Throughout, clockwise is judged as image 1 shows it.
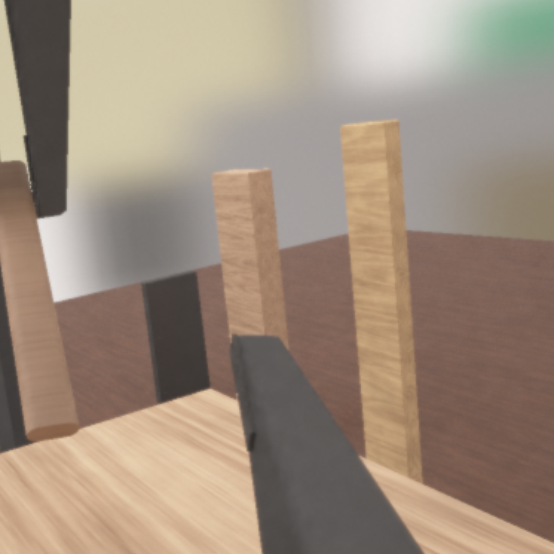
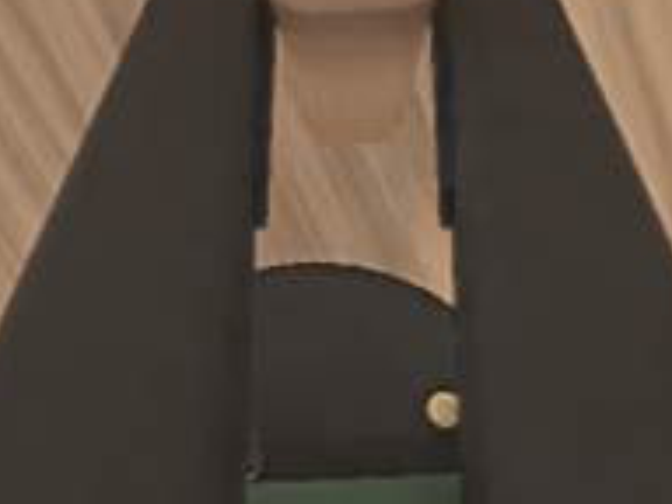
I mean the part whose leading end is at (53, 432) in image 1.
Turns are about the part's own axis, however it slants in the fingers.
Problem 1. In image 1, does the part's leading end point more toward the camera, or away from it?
Toward

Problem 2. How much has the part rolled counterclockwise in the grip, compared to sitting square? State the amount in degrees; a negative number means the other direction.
-3.4
